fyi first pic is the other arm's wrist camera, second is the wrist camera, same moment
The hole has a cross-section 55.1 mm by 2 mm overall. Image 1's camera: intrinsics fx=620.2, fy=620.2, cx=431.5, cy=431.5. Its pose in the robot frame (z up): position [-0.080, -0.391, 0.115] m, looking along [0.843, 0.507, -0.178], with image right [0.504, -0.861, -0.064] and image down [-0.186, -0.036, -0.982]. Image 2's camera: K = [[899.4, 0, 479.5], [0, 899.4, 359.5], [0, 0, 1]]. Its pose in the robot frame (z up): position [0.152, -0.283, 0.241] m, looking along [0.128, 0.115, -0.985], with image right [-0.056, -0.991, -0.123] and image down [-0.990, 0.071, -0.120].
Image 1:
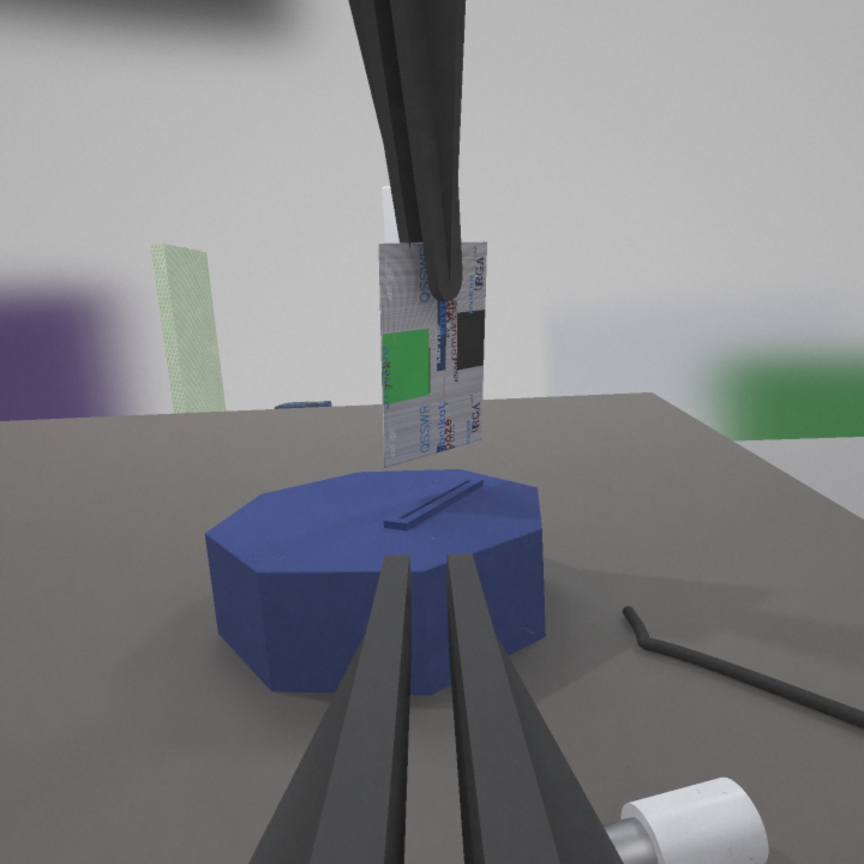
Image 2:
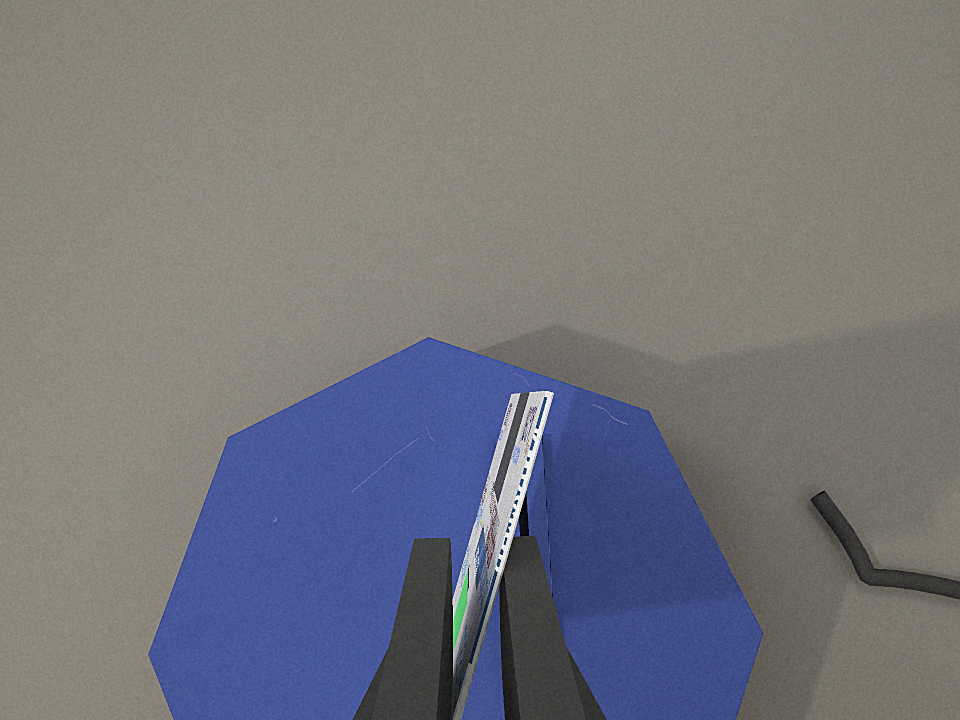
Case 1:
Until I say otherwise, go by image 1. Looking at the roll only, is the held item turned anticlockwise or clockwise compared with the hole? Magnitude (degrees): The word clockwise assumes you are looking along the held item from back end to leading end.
clockwise, 20°
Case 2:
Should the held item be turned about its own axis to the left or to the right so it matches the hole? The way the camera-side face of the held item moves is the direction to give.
right
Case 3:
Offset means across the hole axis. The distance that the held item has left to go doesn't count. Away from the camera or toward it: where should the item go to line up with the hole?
Toward it
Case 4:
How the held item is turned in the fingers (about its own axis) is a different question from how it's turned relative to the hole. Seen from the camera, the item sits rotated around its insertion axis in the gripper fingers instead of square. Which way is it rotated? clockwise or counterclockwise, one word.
clockwise
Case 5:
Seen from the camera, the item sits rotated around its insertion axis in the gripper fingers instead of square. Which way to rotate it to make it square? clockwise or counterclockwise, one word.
counterclockwise
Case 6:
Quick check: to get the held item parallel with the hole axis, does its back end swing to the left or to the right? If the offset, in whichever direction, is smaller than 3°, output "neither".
left
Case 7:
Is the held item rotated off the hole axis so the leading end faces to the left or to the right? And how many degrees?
left, 4°
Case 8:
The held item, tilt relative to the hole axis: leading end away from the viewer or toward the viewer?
away
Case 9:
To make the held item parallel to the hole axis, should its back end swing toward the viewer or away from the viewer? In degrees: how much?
away, 8°
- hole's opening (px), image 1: (438, 497)
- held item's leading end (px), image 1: (435, 453)
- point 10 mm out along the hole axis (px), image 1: (436, 473)
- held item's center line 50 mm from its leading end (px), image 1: (436, 336)
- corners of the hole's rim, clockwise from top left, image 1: (399, 517), (466, 480), (470, 481), (403, 518)
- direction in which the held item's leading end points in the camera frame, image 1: [0.00, 0.95, 0.31]
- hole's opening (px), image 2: (527, 584)
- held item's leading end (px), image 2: (476, 523)
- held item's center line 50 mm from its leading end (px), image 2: (478, 571)
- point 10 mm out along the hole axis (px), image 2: (524, 591)
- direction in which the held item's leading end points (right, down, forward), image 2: [-0.01, 0.04, 1.00]
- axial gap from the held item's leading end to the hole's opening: 15 mm
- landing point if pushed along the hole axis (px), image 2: (485, 519)
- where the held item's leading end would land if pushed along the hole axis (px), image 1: (437, 487)
